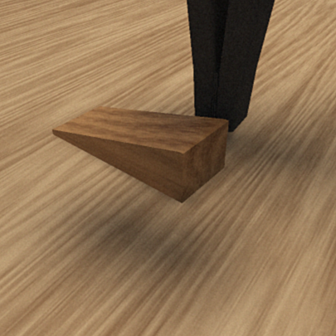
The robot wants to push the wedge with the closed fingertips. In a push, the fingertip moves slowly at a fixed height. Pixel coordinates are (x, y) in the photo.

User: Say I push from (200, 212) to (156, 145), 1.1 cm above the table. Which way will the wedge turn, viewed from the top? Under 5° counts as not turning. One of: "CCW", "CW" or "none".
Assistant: none
